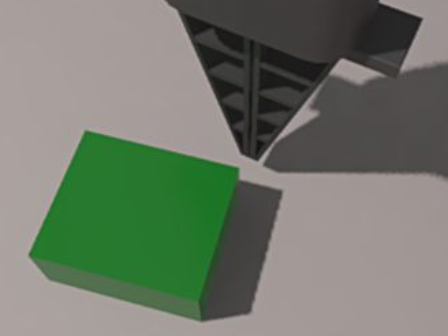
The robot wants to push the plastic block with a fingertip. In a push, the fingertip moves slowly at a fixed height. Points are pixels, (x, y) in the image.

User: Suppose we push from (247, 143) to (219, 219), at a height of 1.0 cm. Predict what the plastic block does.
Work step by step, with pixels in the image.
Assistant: In the image, it goes mostly down.
The center of mass is at (142, 224). Projected to the push's height, it's at (144, 229).
The push's line passes right of the center of mass.
Pushing down, right of the center of mass, turns it clockwise.
Answer: It slides, and turns clockwise by about 20° (seen from above).
